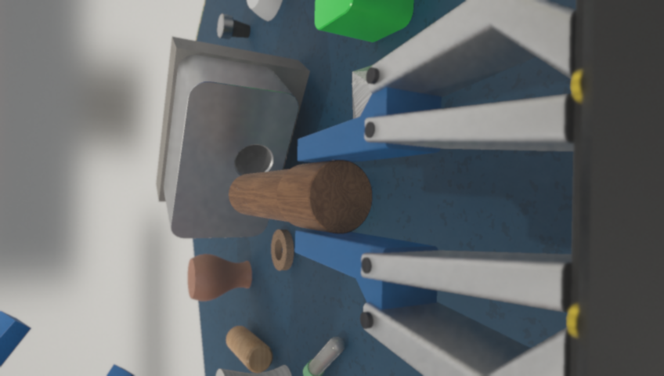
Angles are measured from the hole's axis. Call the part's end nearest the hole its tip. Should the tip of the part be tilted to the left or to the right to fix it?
The tip should be tilted to the right.

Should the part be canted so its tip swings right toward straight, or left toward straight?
Right

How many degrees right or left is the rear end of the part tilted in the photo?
17° right.

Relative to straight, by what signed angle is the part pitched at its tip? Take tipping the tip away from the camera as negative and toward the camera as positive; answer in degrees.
-29°

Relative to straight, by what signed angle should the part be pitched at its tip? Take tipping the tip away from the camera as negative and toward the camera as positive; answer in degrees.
+29°

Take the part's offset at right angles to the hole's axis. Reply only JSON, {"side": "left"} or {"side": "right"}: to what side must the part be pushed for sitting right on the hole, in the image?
{"side": "right"}

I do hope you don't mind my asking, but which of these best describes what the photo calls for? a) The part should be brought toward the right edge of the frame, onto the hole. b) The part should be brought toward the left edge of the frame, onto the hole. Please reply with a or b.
a
